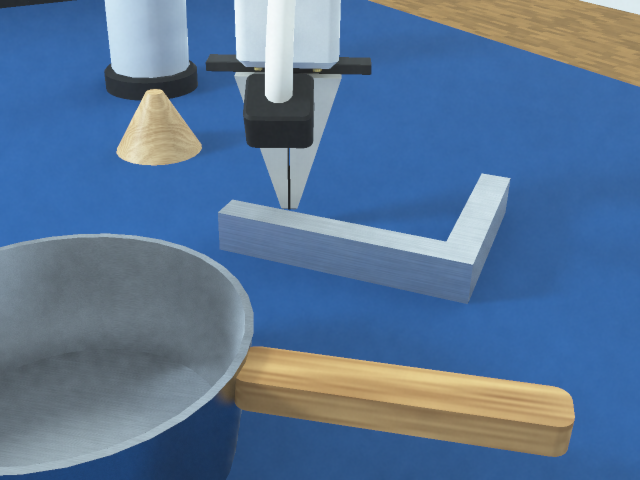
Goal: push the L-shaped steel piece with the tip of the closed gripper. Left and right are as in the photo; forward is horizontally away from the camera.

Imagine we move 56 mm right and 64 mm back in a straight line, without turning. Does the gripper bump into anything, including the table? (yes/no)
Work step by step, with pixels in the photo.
Path of the gripper's tip: (289, 206) to (380, 256)
Height above the table: 15 mm to 15 mm
After 39 mm, a finger hits the L-shaped steel piece at (315, 216).
Answer: yes
